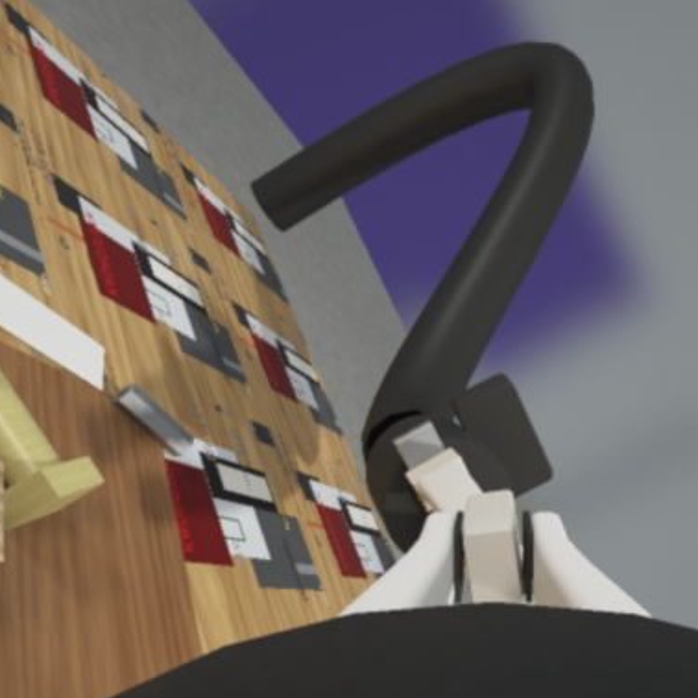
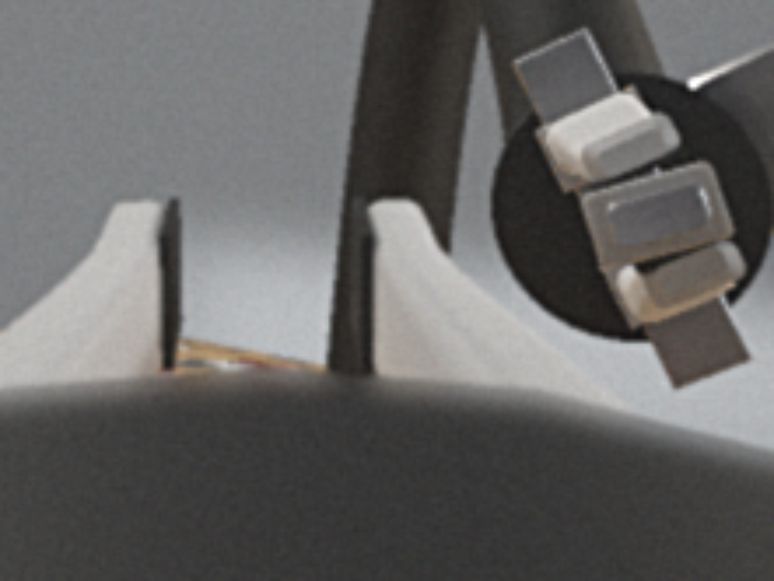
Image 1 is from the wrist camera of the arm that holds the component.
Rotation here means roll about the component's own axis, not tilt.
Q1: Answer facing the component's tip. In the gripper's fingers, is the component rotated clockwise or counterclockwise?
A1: Clockwise
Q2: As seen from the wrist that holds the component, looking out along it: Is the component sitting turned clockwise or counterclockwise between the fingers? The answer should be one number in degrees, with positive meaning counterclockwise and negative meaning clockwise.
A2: +8
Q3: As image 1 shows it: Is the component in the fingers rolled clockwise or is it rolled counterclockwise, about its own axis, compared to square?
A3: Counterclockwise
